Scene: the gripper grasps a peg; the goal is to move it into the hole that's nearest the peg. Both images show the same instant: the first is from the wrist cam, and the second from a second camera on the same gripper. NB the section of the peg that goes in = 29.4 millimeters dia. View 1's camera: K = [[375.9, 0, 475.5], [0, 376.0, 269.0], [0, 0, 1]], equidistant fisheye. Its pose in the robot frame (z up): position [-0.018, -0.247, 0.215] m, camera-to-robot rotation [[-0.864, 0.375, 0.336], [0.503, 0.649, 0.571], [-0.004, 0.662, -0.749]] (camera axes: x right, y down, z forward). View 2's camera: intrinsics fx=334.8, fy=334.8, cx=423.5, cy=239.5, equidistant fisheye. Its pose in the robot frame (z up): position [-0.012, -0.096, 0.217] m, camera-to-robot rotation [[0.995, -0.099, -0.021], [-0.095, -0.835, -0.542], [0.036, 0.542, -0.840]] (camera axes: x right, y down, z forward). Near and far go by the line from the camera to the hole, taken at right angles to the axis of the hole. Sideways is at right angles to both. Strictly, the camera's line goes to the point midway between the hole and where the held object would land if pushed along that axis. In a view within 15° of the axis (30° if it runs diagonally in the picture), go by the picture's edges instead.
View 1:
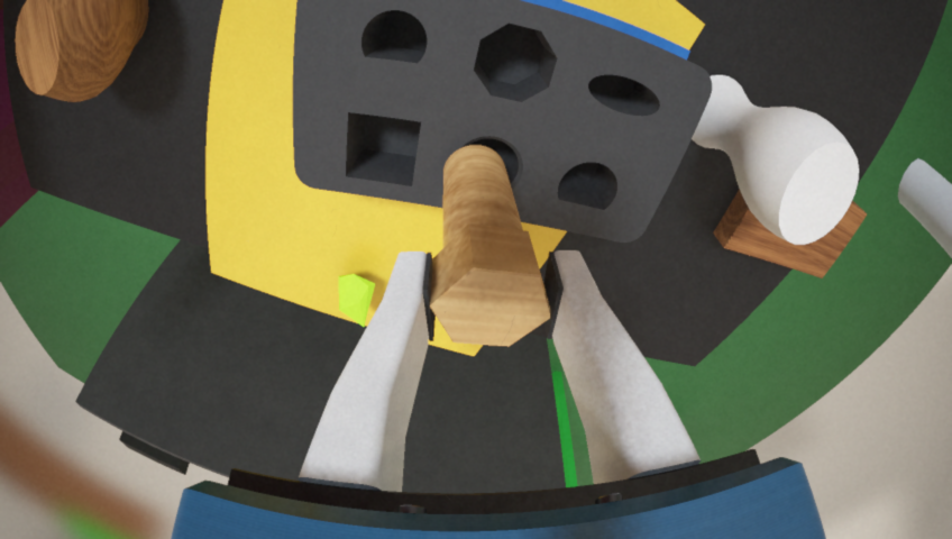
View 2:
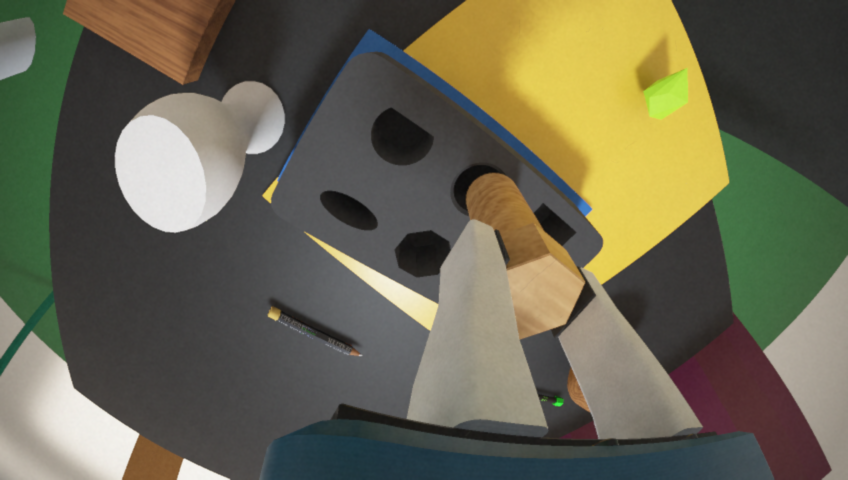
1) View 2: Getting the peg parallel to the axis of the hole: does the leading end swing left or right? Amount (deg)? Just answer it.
Left, 2°

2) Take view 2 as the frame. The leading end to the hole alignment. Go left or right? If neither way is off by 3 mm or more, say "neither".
Left

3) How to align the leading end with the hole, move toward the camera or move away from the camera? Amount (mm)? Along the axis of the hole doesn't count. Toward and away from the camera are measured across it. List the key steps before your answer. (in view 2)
View 2: leading end at [492, 197], hole at [480, 191]
View 1: leading end at [474, 171], hole at [488, 168]
Let g be the gap along the axis, d the offset away from view 2's camera, and s the offset to the right in view 2
s ≈ 4.5 mm
In view 2 it looks 5.6 mm out along the axis: 0.45 g + 0.89 d - 0.02 s = 5.6
In view 1 it looks 1.1 mm out along the axis: 0.44 g - 0.59 d + 0.67 s = 1.1
Solving: g = 2.5 mm, d = 5.1 mm
Answer: Toward, 5.1 mm

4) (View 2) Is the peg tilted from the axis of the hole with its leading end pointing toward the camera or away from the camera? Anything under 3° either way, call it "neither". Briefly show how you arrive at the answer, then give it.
If it were straight, the peg would be seen about 29° from end-on
It's seen about 25° from end-on
Its back end leans 29 - 25 = 4° toward the camera, so its leading end points away from the camera
Answer: Away
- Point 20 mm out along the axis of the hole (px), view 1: [489, 188]
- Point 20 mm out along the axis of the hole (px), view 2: [487, 207]
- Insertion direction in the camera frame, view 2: [-0.04, -0.54, 0.84]
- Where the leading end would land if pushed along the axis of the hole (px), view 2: [491, 195]
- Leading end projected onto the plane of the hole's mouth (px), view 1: [474, 169]

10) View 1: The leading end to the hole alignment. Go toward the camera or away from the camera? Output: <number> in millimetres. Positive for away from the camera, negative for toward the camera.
-0.3
